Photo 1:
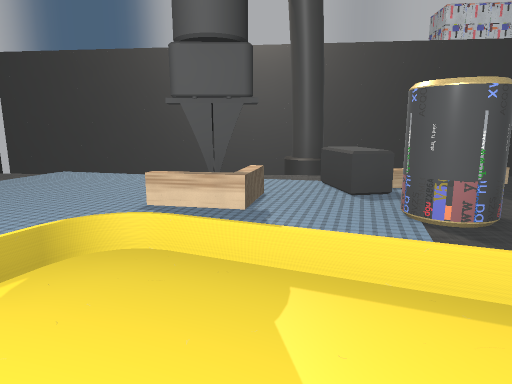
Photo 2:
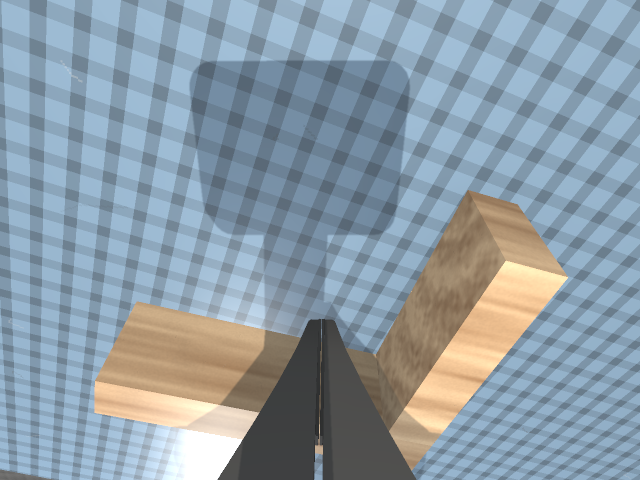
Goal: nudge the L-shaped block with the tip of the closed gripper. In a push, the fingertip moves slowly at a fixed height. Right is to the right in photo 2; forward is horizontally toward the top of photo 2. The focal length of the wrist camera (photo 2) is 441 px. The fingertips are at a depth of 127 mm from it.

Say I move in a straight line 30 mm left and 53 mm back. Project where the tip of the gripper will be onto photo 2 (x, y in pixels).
(237, 429)

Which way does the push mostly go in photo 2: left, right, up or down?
down

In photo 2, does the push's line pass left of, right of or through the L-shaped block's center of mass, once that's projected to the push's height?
Left of it

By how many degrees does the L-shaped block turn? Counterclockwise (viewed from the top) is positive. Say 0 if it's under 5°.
20

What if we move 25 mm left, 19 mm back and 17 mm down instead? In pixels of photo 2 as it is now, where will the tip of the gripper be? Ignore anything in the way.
(250, 326)

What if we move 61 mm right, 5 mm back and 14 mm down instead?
(514, 306)

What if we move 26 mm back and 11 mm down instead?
(322, 355)
